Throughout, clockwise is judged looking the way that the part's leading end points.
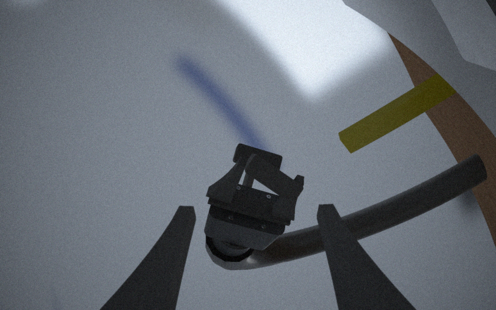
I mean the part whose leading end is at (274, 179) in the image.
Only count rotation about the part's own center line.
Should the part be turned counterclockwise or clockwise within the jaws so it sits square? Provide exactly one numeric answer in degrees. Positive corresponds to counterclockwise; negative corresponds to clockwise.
-17.3

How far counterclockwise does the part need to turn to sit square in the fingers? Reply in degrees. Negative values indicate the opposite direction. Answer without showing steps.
-17.3
